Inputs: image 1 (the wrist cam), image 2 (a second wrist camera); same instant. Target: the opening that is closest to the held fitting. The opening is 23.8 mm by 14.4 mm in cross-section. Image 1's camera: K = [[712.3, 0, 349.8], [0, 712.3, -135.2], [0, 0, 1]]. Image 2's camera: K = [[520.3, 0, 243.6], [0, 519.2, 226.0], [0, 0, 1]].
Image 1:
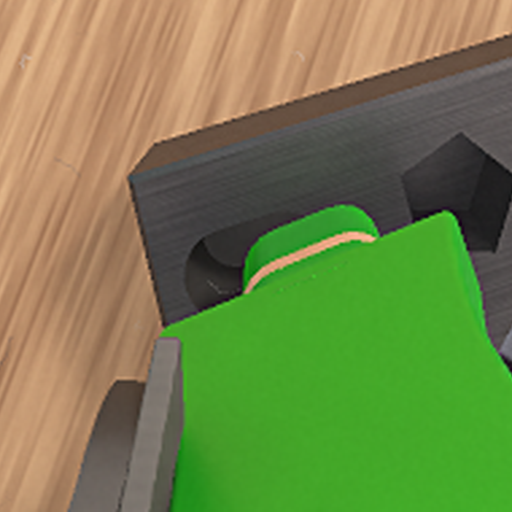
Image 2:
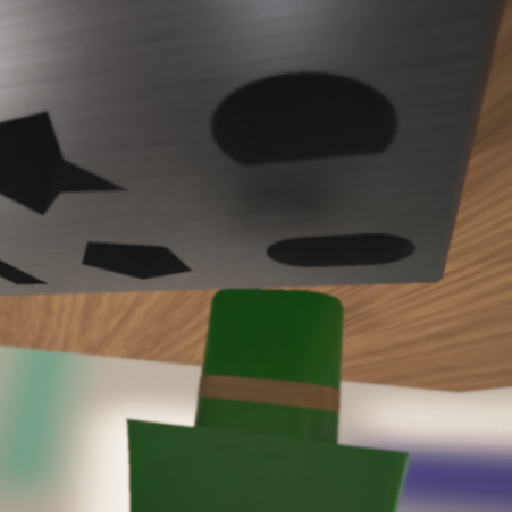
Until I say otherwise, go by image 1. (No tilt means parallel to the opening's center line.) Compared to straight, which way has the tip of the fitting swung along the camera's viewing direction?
Away from the camera
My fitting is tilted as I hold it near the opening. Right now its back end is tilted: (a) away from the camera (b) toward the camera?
b
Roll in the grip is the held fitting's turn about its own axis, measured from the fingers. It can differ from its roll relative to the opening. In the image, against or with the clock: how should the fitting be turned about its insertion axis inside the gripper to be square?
with the clock
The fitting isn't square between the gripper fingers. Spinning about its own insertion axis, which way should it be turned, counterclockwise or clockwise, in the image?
clockwise
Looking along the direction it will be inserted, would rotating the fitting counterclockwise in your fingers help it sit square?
No
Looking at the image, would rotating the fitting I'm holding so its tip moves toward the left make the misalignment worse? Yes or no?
Yes
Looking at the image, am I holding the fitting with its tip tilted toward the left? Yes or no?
Yes
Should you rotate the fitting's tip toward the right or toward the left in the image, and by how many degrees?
Toward the right, 3.5°
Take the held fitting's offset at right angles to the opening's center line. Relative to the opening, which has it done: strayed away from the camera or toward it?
toward
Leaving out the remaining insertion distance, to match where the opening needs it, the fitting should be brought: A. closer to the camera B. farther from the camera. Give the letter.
B
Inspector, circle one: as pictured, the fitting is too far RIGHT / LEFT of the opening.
Right
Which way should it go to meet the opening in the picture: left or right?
Left
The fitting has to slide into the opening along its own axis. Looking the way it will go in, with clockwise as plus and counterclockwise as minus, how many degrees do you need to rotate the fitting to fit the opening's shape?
+2.8°
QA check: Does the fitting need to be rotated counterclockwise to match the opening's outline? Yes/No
No
